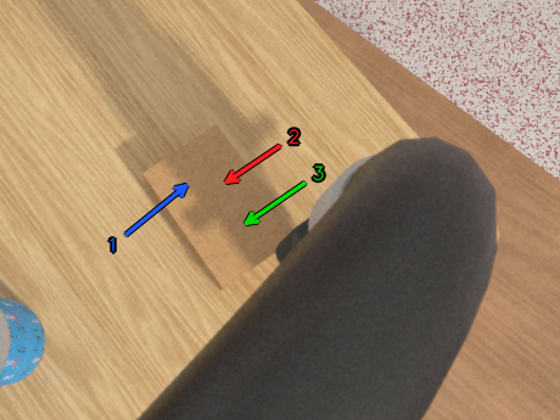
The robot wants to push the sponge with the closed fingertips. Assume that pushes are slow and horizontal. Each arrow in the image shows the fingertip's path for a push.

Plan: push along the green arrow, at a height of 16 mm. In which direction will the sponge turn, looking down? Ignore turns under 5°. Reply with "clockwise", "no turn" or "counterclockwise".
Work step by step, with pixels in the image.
The push goes from (304, 183) to (246, 222).
In the image, it goes mostly left.
The center of mass is at (218, 208).
The push's line passes below the center of mass.
Pushing left, below the center of mass, turns it clockwise.
Answer: clockwise
